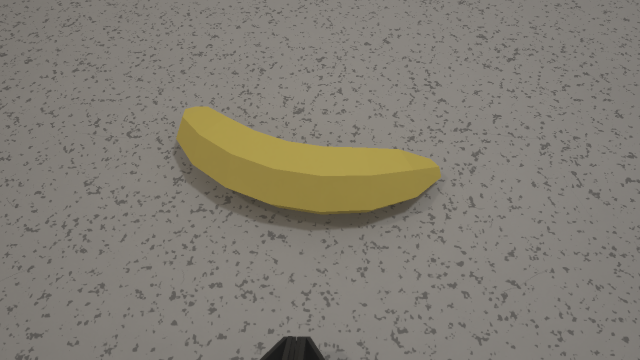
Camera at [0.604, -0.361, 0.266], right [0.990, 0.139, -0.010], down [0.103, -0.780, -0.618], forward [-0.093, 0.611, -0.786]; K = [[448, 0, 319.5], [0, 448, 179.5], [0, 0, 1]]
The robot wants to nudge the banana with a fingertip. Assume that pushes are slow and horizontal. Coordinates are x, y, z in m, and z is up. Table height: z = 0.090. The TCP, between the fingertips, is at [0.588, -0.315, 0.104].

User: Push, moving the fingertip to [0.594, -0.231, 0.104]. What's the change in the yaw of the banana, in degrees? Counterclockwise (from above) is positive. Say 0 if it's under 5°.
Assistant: 20

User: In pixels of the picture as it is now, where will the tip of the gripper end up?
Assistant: [340, 175]

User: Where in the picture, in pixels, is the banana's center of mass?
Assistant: [288, 165]

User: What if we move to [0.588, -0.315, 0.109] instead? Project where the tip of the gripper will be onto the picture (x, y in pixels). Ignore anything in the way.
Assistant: [296, 353]

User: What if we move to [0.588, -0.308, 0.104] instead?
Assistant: [300, 338]

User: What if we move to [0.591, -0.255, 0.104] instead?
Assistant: [327, 218]

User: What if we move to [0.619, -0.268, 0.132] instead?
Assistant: [400, 211]
